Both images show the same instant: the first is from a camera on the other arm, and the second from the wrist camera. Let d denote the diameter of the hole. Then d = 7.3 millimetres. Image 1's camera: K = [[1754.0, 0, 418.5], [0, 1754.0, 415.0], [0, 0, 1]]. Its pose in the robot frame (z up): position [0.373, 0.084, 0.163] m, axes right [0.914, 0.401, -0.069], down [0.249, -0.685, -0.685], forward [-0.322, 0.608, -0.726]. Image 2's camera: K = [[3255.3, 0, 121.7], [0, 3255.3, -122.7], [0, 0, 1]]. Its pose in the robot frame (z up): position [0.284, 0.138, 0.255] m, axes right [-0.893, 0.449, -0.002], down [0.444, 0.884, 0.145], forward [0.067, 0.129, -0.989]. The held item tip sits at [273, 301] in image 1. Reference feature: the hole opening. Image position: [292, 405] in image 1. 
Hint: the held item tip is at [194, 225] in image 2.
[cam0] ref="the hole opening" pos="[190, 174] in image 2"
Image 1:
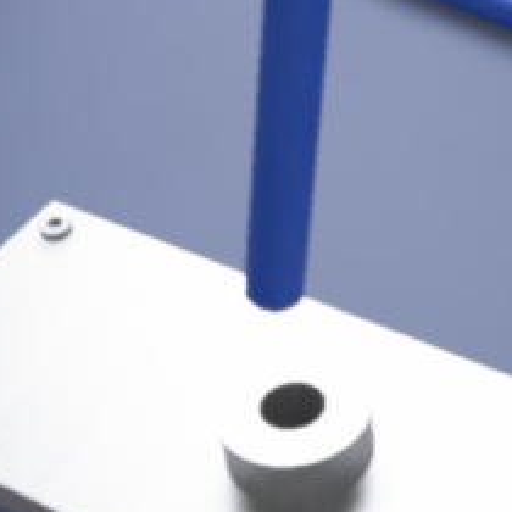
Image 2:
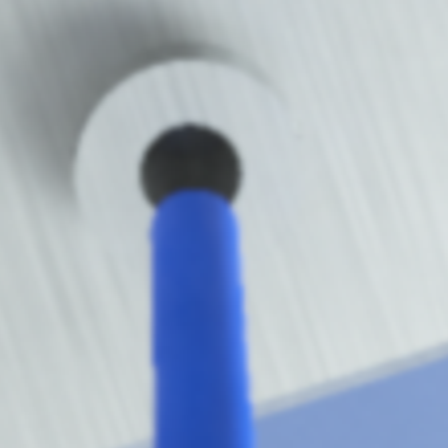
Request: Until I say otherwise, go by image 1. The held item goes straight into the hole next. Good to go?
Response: Not yet. Tilt the held item's back end 12 degrees to the left and 7 degrees toward the viewer, pivoting on its tip. Then push it straight in.
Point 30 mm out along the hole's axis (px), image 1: [251, 173]
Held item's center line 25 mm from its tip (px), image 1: [292, 62]
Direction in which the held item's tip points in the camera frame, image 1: [-0.12, 0.79, 0.61]
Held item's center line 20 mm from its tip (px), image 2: [201, 387]
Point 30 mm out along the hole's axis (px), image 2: [200, 291]
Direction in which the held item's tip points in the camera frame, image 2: [0.00, -0.38, 0.93]
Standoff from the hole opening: 14.6 mm
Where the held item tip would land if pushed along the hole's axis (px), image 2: [189, 172]
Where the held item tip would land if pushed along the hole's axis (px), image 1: [291, 406]

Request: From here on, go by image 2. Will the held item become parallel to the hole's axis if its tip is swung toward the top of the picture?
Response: No

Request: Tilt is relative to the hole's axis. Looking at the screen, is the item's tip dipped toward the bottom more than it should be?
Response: No
